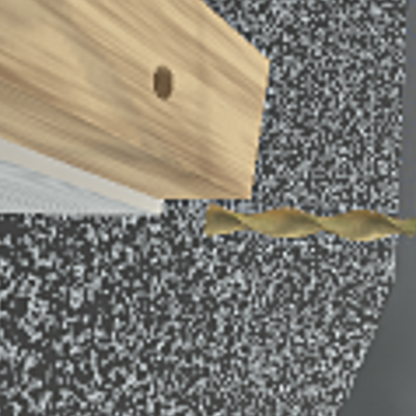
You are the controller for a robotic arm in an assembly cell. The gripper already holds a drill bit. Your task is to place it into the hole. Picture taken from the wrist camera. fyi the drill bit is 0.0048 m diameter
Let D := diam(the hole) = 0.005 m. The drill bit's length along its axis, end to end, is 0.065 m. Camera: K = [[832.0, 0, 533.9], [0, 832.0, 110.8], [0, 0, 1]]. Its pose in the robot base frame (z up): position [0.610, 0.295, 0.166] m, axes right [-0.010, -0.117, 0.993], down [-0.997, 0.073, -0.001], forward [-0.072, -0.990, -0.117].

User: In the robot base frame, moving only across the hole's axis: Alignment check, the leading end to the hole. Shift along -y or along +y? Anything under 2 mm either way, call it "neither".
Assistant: +y
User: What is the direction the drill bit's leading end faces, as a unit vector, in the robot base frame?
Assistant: [0.03, 0.05, -1.00]
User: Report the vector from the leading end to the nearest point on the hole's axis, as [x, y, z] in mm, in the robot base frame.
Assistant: [21.6, 10.3, 0.0]
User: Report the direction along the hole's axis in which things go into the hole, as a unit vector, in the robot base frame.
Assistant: [0.00, 0.00, -1.00]
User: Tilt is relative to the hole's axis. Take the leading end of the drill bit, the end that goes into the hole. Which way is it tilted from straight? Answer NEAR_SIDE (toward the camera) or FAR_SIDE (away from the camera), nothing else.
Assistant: NEAR_SIDE
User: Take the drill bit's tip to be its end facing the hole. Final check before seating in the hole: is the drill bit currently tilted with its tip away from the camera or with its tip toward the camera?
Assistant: It is tilted with its tip 3° toward the camera.
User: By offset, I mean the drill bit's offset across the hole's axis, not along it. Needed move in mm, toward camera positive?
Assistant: 13 mm
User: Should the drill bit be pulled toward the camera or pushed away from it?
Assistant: pulled
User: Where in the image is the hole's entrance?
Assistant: (163, 82)
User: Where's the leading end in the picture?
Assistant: (208, 219)
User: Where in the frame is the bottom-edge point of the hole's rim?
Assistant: (163, 100)
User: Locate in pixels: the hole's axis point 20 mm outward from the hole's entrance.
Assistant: (300, 81)
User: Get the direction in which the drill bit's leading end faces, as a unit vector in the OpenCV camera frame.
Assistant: [-1.00, -0.02, 0.06]
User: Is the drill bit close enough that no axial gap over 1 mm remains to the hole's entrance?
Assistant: Yes
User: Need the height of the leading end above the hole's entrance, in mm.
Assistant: 0 mm
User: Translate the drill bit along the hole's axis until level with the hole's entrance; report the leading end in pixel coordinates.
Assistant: (206, 219)
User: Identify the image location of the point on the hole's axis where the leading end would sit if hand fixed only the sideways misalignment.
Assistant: (165, 82)
